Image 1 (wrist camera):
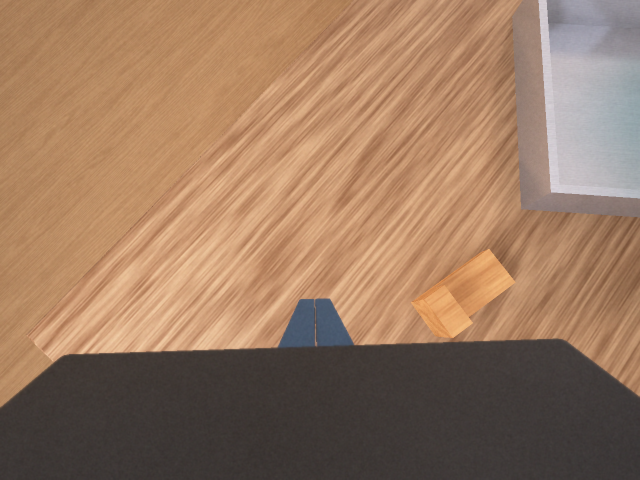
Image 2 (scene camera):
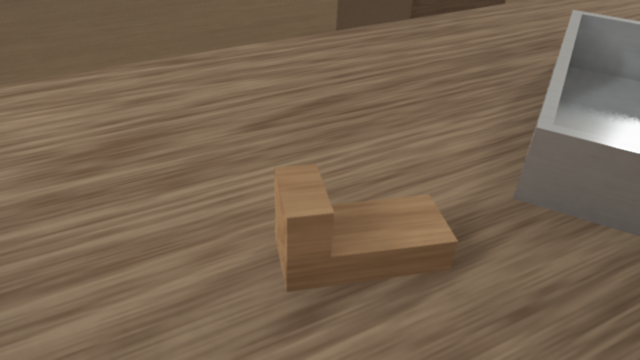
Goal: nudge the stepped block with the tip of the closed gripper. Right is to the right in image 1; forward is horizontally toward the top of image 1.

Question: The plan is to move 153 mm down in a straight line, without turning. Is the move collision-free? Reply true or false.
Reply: true
